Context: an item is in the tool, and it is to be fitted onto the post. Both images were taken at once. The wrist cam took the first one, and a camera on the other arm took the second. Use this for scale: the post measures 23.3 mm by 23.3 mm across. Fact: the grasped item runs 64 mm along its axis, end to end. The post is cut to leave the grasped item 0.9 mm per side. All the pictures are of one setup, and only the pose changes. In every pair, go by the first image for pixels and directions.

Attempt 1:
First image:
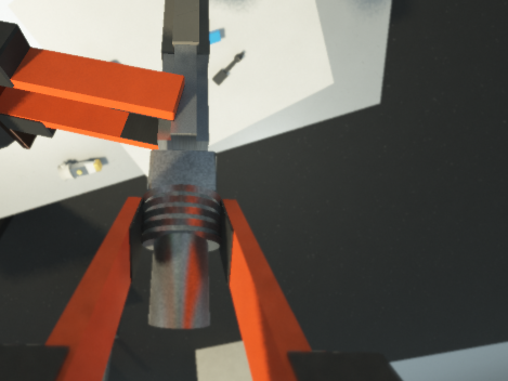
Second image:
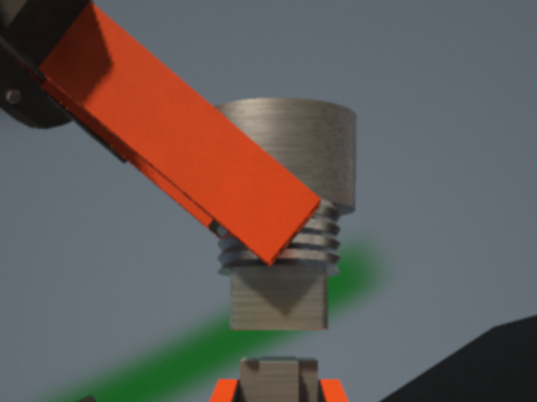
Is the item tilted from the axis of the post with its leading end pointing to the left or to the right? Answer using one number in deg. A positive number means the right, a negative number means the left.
0

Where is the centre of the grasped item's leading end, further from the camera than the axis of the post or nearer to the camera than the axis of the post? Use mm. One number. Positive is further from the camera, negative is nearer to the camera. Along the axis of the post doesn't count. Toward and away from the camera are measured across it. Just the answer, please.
0.0

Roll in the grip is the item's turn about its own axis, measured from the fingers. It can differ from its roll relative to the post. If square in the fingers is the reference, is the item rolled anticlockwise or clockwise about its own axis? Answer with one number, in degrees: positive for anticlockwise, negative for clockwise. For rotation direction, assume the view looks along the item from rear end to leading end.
0

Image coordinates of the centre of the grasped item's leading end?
[182, 164]

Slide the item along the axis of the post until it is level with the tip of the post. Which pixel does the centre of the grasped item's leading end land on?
[183, 147]

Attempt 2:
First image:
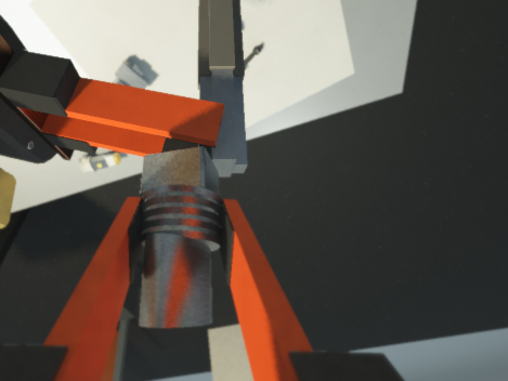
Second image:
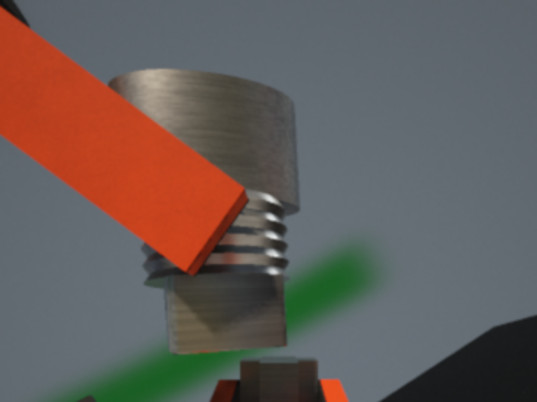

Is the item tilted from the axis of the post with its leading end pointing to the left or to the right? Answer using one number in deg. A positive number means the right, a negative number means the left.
-1

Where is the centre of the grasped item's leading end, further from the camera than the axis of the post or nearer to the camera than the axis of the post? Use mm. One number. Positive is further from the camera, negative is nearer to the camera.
-15.3

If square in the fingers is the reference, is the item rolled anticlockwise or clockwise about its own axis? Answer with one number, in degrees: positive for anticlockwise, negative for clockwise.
20

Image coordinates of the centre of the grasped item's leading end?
[182, 164]

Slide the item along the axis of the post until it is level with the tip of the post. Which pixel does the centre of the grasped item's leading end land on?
[183, 155]

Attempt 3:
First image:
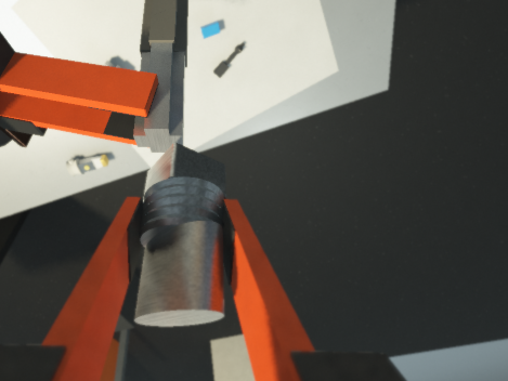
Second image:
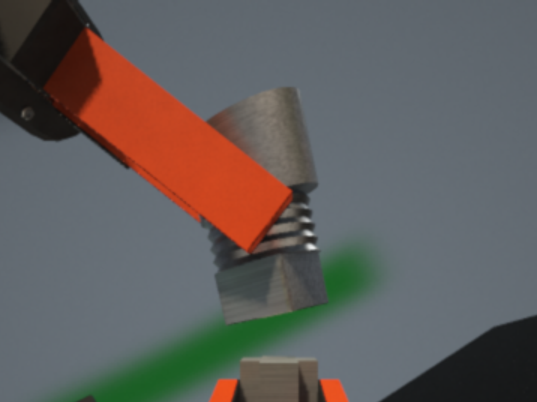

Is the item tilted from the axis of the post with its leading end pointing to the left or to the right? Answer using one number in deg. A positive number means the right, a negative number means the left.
3

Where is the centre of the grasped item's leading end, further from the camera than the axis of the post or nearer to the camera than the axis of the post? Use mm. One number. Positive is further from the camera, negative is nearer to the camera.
-1.4

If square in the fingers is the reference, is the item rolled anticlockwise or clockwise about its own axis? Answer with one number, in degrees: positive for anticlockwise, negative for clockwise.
-30

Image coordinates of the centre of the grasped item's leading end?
[185, 168]

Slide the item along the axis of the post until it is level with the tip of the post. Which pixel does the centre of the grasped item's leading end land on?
[186, 141]
